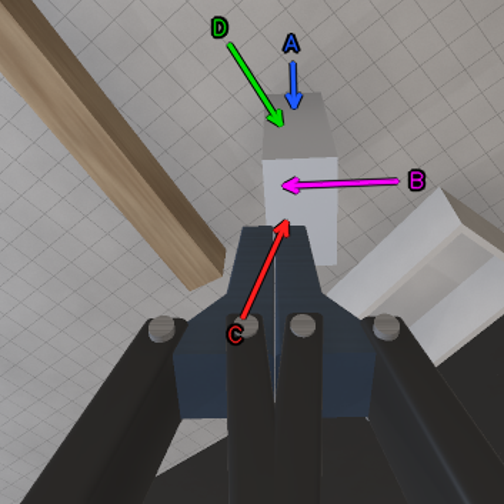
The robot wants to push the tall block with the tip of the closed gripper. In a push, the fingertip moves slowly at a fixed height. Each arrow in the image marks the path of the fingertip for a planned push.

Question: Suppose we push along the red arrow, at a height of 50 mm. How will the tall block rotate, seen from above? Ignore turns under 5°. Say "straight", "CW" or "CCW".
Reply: straight
